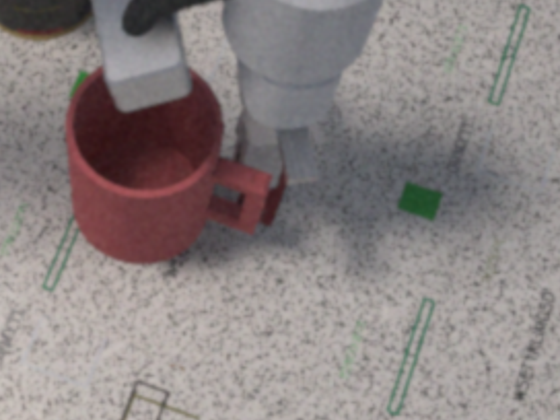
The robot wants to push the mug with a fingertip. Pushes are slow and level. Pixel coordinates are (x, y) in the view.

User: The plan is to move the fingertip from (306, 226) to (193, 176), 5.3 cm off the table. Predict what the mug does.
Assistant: It slides along with almost no turn.
